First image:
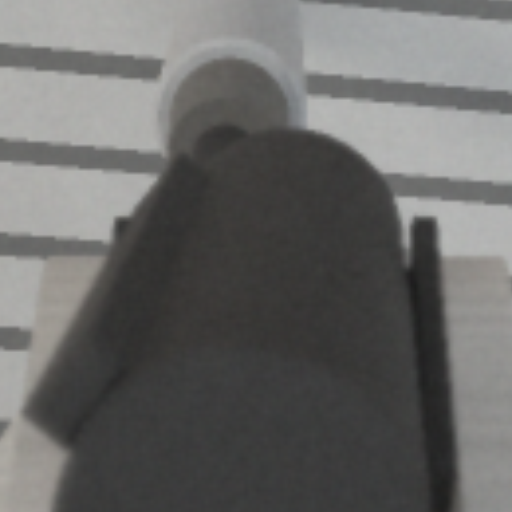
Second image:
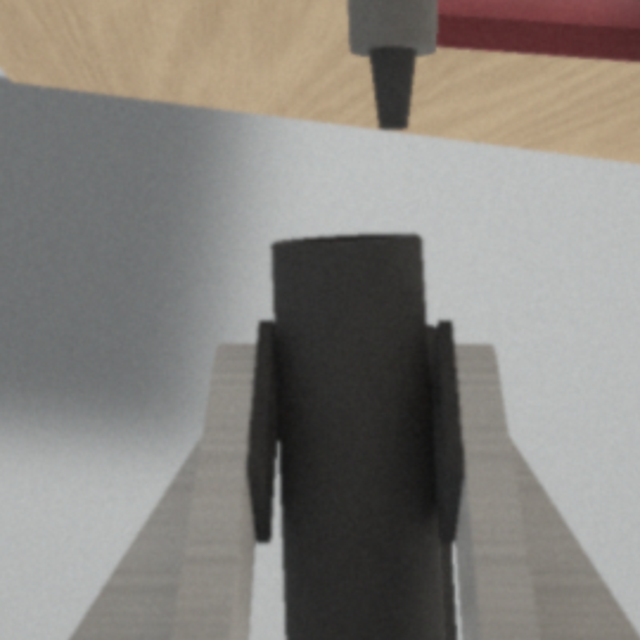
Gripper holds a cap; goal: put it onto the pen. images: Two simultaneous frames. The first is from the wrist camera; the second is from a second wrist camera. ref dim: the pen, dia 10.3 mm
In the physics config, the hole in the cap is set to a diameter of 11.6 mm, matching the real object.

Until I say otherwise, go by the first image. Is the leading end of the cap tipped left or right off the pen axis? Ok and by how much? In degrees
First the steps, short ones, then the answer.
Leading end at (289, 242)
30 mm back along its center line: (264, 392)
If it were straight, that would be at (293, 433)
The difference has a component of 30.9 px left
At about 19.87 px/mm, that's 30.9 / 19.87 = 1.6 mm
Its rear end leans asin(1.6 / 30) = 3° that way, so its leading end points right
So: Right, 3°
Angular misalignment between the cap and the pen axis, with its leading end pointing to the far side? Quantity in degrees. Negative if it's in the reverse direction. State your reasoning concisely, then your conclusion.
If it were straight, the cap would be seen about 18° from end-on
It's seen about 14° from end-on
Its rear end leans 18 - 14 = 4° to the near side, so its leading end points to the far side
So: 4
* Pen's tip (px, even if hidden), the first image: (222, 186)
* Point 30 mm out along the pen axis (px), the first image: (205, 340)
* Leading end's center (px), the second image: (346, 238)
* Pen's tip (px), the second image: (393, 128)
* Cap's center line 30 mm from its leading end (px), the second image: (361, 551)
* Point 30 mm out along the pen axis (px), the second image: (395, 432)
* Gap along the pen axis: 11.3 mm
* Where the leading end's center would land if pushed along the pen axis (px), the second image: (346, 128)
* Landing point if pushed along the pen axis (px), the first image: (288, 193)
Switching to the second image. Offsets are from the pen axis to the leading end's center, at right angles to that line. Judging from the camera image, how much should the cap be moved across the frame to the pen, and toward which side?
4.9 mm toward the right
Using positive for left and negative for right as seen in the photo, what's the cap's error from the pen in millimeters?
+4.9 mm
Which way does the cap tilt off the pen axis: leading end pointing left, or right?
Left
